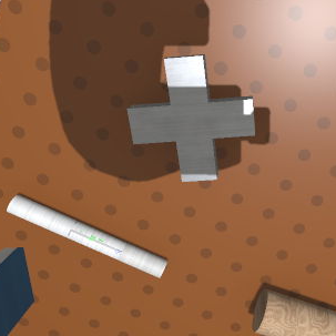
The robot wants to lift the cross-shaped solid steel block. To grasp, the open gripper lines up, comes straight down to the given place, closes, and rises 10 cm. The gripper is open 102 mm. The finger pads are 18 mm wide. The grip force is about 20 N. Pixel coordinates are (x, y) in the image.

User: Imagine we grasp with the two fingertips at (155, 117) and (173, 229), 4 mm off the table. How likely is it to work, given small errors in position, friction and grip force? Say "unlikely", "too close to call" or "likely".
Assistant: unlikely
